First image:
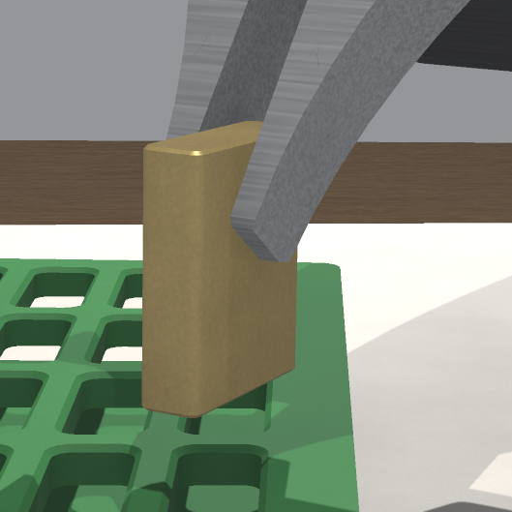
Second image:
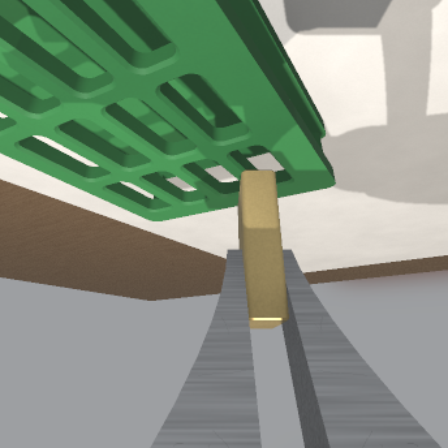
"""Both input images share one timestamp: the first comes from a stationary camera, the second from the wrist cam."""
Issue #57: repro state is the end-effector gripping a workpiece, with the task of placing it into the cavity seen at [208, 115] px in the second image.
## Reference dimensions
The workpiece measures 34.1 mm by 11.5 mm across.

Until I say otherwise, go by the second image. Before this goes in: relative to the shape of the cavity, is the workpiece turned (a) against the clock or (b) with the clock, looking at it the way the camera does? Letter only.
b
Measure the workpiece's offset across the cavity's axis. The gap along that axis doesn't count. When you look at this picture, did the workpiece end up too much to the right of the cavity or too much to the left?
right
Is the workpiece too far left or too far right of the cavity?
right
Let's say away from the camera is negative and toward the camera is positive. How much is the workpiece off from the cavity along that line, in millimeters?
-30.4 mm
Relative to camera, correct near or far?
Near
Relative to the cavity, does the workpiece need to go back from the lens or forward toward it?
Forward toward the lens, 30.4 mm.
